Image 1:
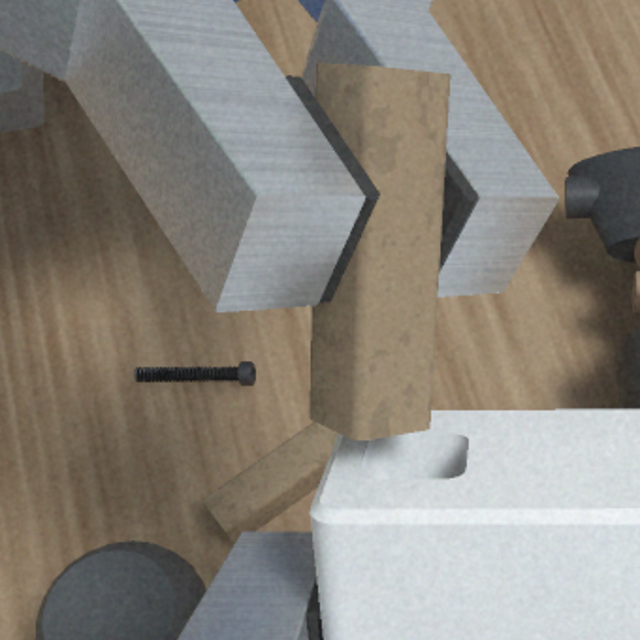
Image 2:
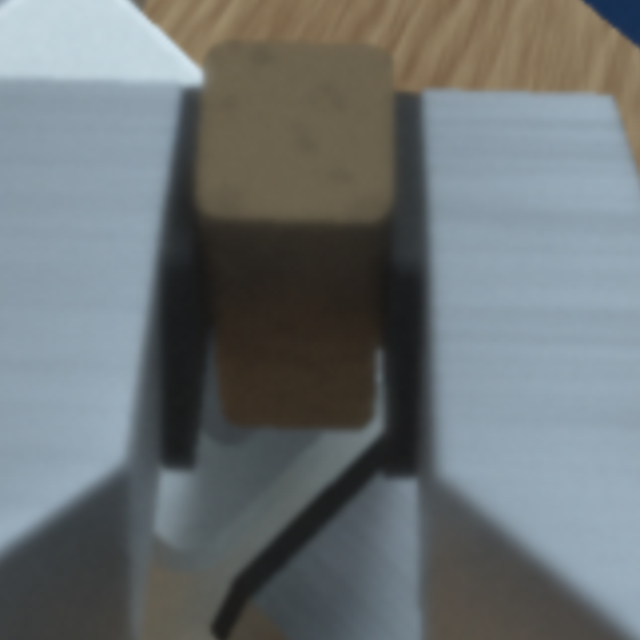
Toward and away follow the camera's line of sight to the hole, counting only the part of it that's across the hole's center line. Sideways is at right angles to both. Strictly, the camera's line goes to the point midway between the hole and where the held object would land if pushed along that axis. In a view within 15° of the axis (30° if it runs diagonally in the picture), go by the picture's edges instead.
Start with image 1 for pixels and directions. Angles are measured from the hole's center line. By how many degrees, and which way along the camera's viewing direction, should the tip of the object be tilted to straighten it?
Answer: 7° away from the camera

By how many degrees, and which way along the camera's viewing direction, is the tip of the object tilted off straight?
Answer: 7° toward the camera

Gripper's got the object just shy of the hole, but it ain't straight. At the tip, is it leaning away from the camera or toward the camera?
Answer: Toward

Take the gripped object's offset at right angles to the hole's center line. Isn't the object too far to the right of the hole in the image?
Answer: No

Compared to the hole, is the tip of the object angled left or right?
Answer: Left.
